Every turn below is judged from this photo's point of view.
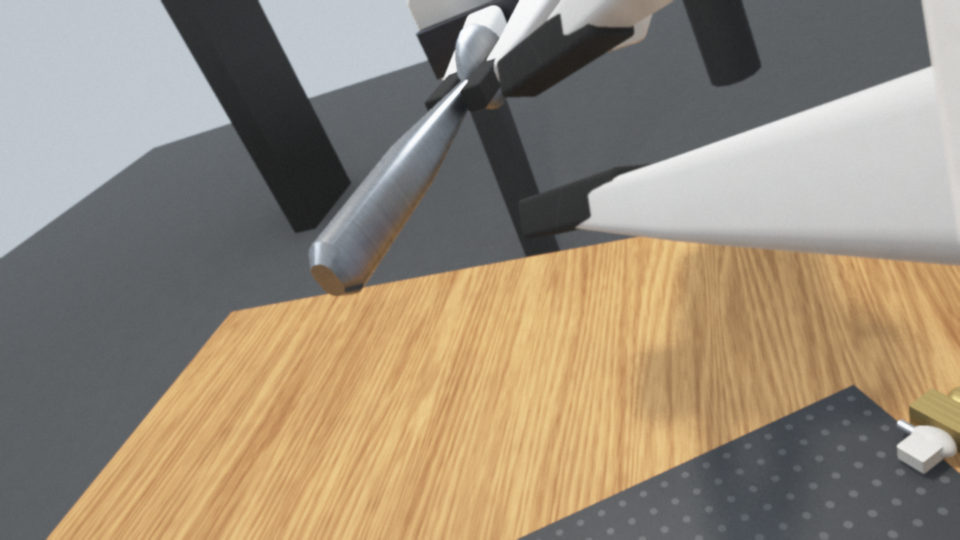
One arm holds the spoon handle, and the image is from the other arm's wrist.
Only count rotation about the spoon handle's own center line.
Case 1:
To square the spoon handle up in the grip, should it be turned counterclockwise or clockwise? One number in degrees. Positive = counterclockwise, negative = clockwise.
-8
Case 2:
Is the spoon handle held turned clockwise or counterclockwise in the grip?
counterclockwise
